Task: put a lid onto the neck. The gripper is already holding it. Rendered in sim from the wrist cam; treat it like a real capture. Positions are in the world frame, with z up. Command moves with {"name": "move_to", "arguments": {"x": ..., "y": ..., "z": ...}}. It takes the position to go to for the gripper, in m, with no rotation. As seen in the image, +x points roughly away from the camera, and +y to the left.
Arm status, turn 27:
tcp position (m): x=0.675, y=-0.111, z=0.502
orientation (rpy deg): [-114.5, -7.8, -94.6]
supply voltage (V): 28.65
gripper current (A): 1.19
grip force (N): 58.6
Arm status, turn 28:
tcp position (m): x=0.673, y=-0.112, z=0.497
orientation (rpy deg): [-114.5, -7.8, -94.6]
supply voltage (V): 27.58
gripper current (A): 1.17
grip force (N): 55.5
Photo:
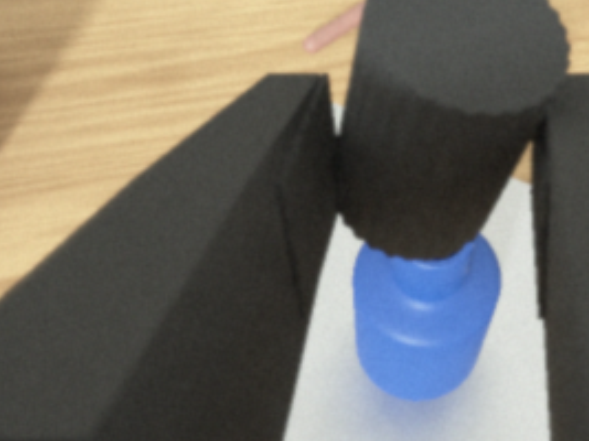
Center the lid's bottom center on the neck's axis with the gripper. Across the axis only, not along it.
{"name": "move_to", "arguments": {"x": 0.684, "y": -0.118, "z": 0.497}}
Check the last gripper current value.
1.17 A
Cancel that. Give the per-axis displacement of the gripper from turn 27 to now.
x=-0.002, y=-0.001, z=-0.005
